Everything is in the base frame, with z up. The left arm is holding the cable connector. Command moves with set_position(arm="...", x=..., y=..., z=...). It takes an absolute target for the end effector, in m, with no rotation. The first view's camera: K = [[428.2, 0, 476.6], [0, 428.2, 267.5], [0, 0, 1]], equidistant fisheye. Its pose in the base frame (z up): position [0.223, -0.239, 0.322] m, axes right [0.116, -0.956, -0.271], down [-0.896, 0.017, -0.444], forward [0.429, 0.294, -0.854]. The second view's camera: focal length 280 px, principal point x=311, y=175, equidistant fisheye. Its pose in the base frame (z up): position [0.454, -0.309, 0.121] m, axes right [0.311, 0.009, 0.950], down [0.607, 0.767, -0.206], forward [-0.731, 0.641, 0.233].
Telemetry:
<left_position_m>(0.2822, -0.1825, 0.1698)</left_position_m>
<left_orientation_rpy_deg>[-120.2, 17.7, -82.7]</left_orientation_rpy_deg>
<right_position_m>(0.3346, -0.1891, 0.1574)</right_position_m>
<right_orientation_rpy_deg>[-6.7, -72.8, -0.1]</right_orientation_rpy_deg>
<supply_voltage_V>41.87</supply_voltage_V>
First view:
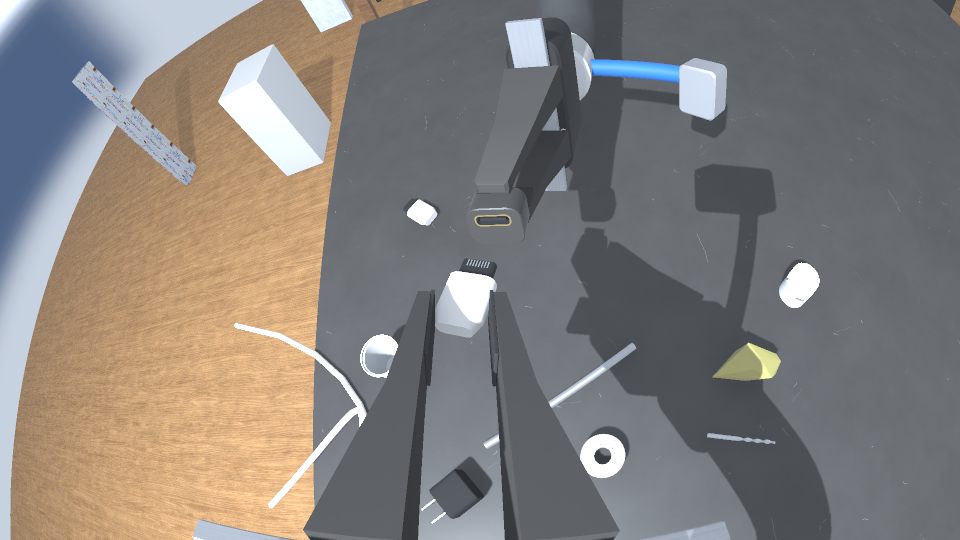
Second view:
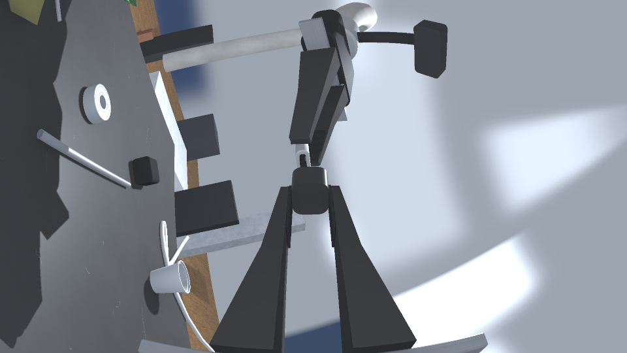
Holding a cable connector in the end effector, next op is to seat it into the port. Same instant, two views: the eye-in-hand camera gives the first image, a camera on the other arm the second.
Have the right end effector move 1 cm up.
set_position(arm="right", x=0.3346, y=-0.1891, z=0.1674)

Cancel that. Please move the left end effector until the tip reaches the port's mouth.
set_position(arm="left", x=0.3026, y=-0.1866, z=0.1722)
